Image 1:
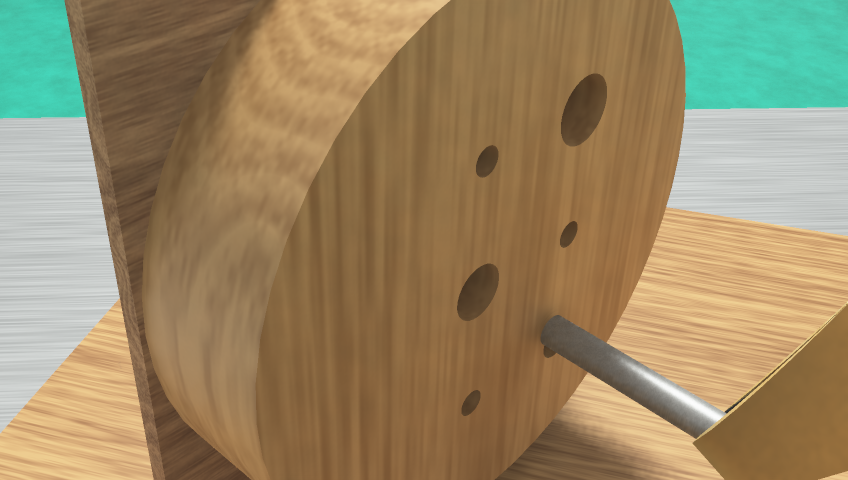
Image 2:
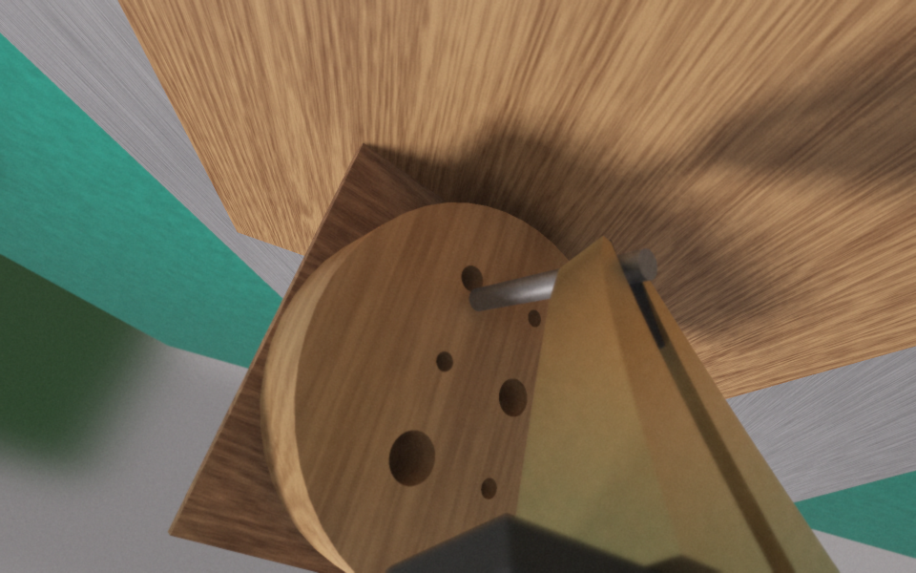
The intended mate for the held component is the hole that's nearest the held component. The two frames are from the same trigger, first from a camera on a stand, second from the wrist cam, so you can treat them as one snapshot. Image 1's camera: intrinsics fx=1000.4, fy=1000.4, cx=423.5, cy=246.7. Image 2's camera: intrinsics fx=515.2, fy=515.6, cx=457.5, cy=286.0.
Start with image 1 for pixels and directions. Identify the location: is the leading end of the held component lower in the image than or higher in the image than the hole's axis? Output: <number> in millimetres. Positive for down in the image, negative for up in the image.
-2
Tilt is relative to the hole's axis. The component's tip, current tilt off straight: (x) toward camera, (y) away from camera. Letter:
y
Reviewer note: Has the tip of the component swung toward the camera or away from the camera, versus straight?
The tip has swung 2° away from the camera.
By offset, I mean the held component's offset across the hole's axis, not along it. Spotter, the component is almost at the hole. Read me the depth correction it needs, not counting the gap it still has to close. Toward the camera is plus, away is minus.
-8 mm
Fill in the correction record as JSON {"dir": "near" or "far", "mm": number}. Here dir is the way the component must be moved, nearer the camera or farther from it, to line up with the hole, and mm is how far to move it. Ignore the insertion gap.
{"dir": "far", "mm": 8}
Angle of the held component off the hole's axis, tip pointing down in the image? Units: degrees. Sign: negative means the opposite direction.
-1
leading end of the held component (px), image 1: x=551, y=330
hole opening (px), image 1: x=555, y=340
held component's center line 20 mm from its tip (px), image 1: x=612, y=366
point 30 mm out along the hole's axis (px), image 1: x=649, y=394
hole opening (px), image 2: x=472, y=278
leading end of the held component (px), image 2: x=478, y=299
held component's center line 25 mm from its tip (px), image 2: x=524, y=290
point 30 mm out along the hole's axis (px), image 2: x=525, y=262
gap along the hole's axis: 1 mm
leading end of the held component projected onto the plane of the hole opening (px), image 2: x=475, y=300
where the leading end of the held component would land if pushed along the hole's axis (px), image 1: x=547, y=327
